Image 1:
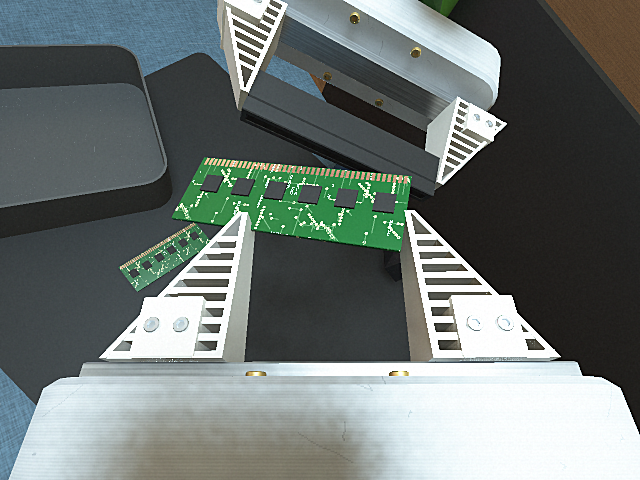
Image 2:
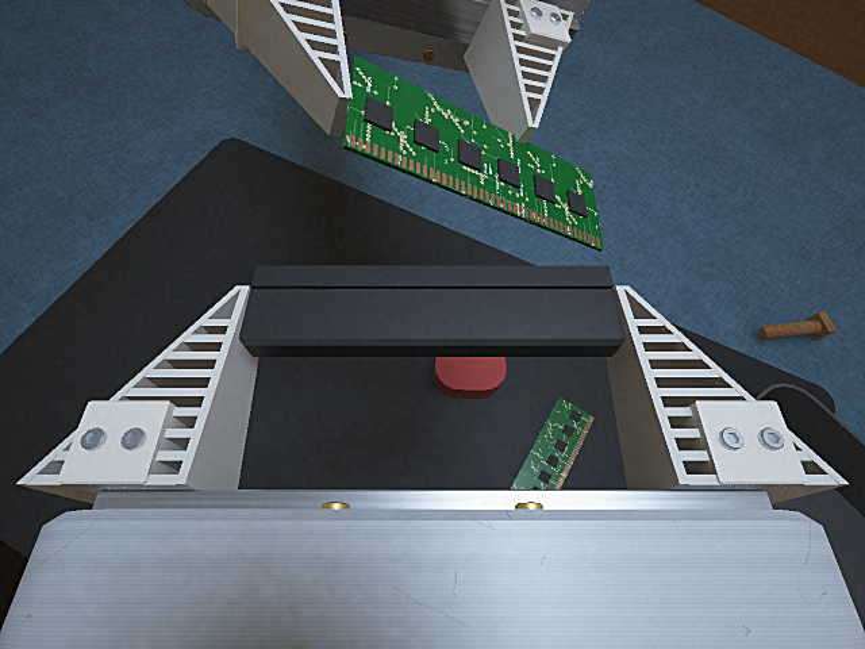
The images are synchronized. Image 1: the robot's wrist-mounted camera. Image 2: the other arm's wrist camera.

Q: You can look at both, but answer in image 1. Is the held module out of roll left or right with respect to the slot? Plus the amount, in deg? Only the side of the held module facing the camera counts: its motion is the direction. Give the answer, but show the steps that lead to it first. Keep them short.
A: Across its leading end, its midline runs from (209, 158) to (405, 176)
Matched to the slot, that would run from (199, 121) to (389, 207)
So it's rolled about 29° left
So: Left, 29°

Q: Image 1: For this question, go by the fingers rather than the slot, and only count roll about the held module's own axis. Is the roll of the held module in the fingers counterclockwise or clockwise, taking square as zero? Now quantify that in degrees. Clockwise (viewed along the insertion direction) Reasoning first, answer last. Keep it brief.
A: Across its leading end, its midline runs from (209, 158) to (405, 176)
Square in the fingers, that would run from (204, 149) to (404, 185)
So it's rolled about 7° counterclockwise
So: Counterclockwise, 7°

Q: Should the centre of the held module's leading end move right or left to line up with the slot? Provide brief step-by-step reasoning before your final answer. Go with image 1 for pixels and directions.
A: Leading end at (300, 167), slot at (340, 159)
Gap along the axis ≈ 17.5 mm
Pushed straight in, it lands at (312, 133)
Its miss has a component of 34.8 px left
Scale that way ≈ 2.27 px/mm
Offset = 34.8 / 2.27 = 15.3 mm
So: Right

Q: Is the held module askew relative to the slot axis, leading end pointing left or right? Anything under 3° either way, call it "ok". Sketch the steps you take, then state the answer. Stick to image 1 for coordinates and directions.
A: Leading end at (300, 167)
30 mm back along its center line: (278, 228)
If it were straight, that would be at (277, 232)
The difference has a component of 0.3 px right
At about 2.73 px/mm, that's 0.3 / 2.73 = 0.1 mm
Its back end leans asin(0.1 / 30) = 0° that way
So: ok

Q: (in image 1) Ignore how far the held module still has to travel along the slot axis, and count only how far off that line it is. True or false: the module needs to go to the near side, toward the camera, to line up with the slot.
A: False

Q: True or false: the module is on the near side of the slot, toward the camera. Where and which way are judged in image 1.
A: True

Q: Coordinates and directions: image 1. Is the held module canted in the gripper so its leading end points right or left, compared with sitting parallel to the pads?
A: Right

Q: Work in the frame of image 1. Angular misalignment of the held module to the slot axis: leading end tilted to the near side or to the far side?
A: Far side

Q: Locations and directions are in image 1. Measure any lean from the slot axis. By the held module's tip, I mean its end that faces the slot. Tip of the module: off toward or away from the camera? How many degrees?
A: Away, 6°
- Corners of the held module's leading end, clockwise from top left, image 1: (208, 157), (406, 175), (405, 178), (210, 160)
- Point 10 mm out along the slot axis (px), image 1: (334, 177)
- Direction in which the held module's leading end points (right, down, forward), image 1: [0.24, -0.85, 0.47]
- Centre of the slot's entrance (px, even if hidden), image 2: (432, 274)
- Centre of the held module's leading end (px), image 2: (492, 206)
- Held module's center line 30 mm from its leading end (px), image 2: (488, 129)
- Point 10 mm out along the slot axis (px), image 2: (432, 246)
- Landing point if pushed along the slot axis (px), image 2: (496, 255)

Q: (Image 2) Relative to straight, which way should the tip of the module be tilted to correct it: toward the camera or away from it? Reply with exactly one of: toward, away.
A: toward

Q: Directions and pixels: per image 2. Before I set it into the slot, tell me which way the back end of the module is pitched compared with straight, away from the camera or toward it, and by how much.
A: Toward the camera by 6°

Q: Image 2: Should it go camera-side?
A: No.
